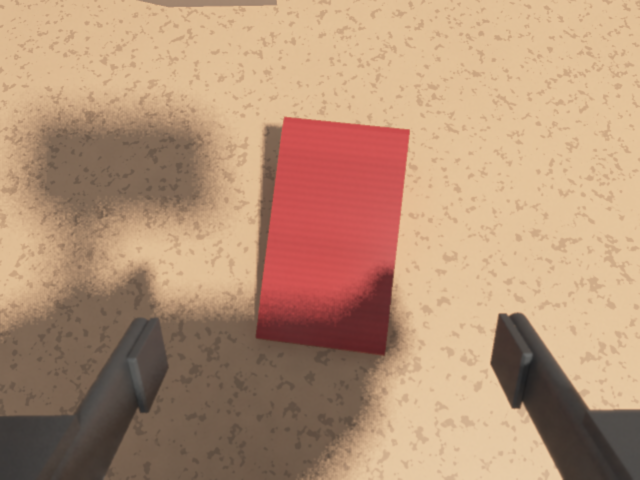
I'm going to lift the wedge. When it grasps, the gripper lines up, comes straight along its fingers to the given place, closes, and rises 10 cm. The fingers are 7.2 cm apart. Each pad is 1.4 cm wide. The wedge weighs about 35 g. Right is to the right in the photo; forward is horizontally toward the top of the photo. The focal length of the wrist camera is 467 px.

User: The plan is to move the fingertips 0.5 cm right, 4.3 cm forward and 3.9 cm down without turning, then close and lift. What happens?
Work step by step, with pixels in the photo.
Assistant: Open fingertips: (232, 227) and (451, 223)
Their height above the table: 1.1 cm
Way in: clear.
The fingers overlap it by 0.7 cm from their tips.
Width at the pads: 4.2 cm
Once gripped, the pads press on it about 10° from head-on.
Weight: about 35 g
Center of mass: (336, 213)
The pads can hold that.
Answer: It's held firmly, and lifts cleanly.
